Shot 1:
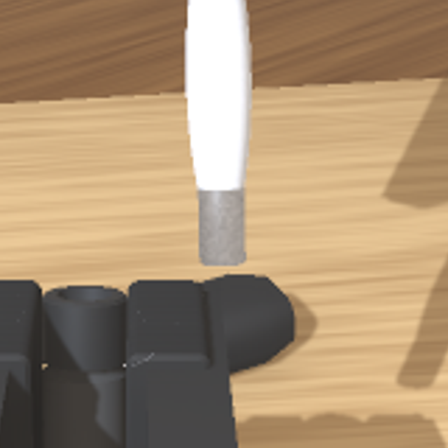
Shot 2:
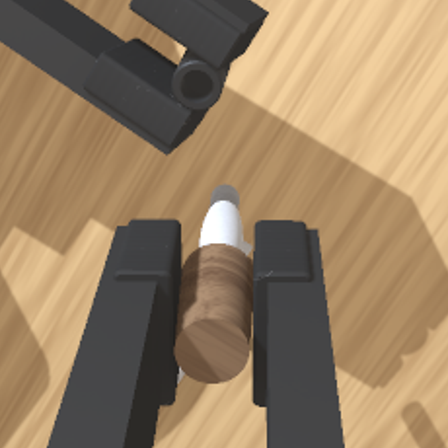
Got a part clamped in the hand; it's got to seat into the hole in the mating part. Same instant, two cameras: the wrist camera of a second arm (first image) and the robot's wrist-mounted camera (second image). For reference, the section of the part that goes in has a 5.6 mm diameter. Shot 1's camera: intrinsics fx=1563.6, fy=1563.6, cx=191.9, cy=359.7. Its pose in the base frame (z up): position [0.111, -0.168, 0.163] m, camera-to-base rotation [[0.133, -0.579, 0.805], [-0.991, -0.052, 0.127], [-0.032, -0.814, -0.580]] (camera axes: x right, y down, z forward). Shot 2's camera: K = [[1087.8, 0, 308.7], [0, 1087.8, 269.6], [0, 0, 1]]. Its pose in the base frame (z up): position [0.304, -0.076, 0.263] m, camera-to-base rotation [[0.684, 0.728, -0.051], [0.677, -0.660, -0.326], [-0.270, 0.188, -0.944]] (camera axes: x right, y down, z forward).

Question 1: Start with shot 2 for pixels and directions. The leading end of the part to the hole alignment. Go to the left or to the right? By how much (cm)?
left, 1.14 cm
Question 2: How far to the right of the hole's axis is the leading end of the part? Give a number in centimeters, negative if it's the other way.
1.14
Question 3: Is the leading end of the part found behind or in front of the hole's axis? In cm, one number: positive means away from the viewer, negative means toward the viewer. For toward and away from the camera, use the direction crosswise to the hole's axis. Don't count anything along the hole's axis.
1.97
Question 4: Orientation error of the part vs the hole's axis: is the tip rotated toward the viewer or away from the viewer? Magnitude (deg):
away, 2°
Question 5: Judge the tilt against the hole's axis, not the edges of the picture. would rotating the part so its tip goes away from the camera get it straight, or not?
no
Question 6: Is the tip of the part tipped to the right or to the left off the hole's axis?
left
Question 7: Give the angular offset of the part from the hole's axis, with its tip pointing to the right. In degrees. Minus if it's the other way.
-3
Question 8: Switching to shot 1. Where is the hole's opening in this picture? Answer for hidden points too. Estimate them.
[85, 294]
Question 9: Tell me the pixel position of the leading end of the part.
[222, 262]
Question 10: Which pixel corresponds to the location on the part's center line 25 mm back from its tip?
[218, 53]
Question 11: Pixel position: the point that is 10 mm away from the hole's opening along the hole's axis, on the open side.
[84, 205]
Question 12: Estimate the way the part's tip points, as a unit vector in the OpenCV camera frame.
[0.03, 0.97, 0.23]
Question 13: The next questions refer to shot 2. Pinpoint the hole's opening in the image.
[196, 86]
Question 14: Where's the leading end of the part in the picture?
[225, 197]
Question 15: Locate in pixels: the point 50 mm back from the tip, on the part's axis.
[215, 311]
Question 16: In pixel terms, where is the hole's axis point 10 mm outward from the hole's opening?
[190, 101]
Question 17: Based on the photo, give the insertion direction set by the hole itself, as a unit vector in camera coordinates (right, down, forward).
[0.02, -0.43, 0.90]
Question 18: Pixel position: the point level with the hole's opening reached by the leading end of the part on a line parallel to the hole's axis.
[225, 196]
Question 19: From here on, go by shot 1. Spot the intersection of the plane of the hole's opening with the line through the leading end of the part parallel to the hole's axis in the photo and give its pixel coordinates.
[222, 265]
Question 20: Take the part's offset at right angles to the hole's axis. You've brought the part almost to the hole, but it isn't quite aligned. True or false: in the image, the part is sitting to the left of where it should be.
False
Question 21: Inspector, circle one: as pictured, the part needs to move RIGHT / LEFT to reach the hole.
Left
